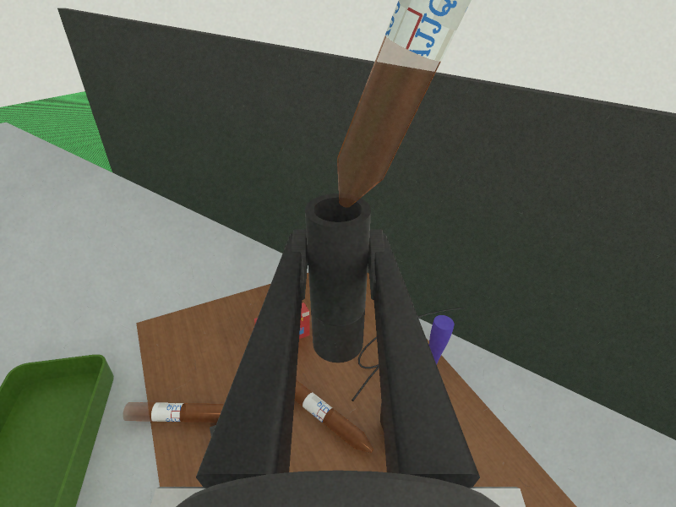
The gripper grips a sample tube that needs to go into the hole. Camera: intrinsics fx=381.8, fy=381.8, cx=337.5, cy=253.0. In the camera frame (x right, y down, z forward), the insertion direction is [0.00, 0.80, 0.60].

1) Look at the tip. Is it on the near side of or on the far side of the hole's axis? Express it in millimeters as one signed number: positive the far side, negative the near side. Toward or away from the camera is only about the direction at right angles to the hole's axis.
-3.2

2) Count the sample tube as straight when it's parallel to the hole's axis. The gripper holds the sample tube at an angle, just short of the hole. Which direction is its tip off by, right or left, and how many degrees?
Left, 20 degrees

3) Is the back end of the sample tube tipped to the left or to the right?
right

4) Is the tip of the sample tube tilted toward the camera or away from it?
away

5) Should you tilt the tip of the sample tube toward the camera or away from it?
toward

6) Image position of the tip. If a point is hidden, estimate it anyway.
(344, 204)

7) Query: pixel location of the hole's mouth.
(338, 209)

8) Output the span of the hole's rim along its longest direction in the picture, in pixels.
48

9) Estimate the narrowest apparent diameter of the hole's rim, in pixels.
25

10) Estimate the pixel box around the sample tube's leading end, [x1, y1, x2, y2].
[339, 200, 350, 207]

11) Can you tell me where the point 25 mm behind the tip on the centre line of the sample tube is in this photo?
(370, 144)

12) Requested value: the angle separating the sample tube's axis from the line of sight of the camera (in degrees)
60

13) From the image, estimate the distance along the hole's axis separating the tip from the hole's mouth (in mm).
4.1

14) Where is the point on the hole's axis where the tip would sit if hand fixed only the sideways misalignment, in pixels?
(338, 199)

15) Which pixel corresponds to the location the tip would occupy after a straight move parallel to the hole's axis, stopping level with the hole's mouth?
(344, 213)
